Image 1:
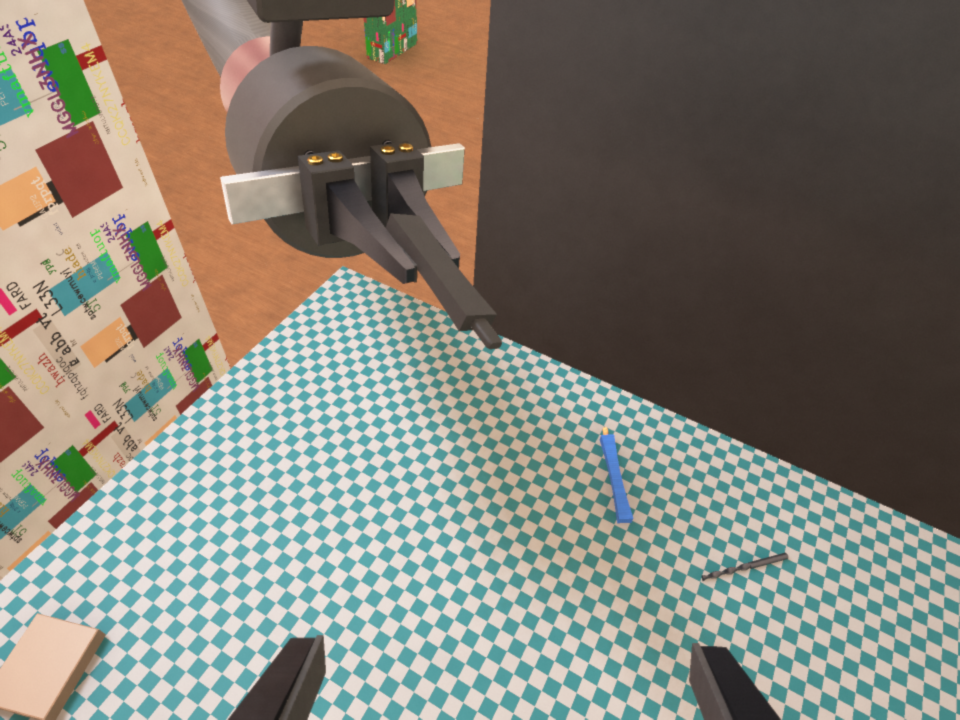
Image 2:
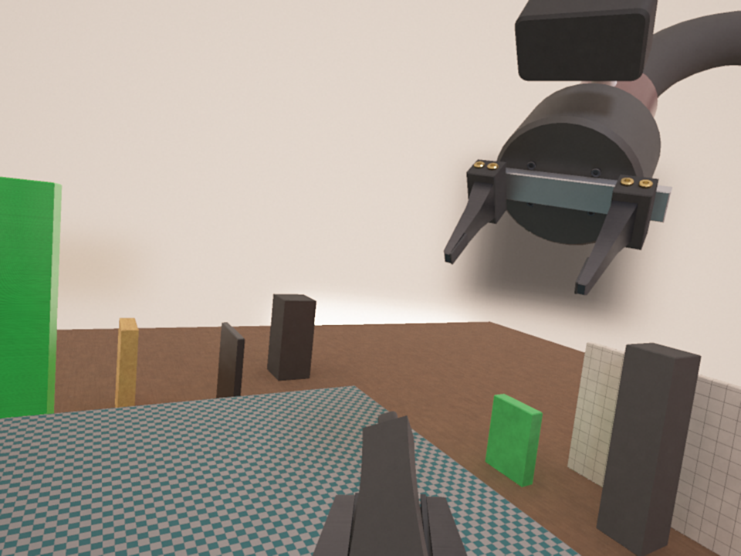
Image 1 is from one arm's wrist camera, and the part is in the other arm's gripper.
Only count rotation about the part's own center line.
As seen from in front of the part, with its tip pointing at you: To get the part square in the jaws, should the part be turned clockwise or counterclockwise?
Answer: Counterclockwise
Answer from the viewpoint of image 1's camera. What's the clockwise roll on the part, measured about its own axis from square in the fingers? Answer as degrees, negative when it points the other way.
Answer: 17
